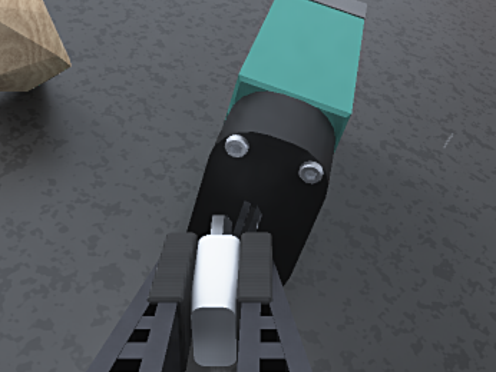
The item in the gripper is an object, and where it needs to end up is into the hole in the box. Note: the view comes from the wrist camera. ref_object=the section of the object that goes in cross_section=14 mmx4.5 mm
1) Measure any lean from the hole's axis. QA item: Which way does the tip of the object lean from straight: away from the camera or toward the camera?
The tip leans 5° away from the camera.
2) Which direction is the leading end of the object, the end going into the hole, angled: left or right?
left
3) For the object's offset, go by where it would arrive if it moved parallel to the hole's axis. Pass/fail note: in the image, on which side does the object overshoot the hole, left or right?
Left
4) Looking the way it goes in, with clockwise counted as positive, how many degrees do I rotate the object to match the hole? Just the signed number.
+16
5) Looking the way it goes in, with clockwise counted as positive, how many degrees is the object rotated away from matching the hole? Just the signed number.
-16
